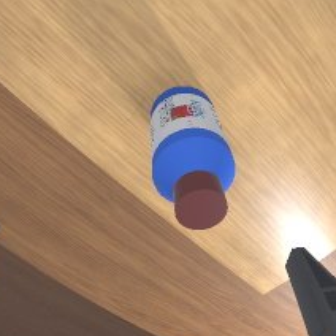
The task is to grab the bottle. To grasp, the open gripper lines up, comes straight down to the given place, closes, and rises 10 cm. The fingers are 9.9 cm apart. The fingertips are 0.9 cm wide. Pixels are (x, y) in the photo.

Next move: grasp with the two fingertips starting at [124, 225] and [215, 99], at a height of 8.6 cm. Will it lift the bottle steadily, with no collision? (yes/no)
no
